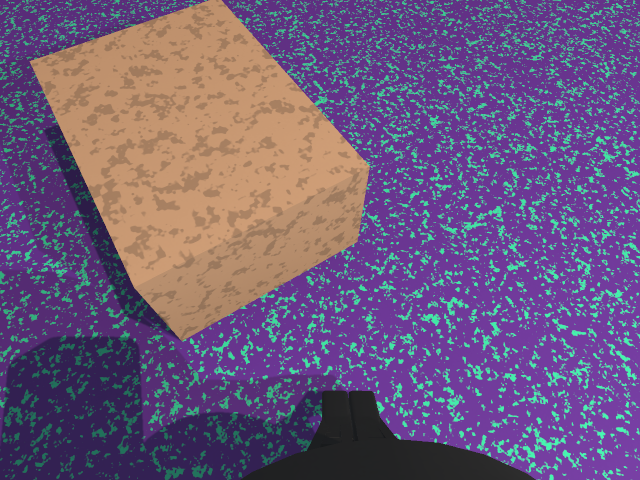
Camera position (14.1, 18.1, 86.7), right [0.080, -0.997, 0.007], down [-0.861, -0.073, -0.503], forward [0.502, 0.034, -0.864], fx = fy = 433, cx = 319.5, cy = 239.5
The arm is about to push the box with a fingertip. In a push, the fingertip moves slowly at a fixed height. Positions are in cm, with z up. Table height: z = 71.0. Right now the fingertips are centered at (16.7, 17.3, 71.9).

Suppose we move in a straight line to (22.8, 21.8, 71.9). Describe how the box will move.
It slides along with almost no turn.

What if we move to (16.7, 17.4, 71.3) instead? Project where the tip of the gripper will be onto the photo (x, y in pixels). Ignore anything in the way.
(345, 405)

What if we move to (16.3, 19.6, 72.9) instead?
(273, 404)
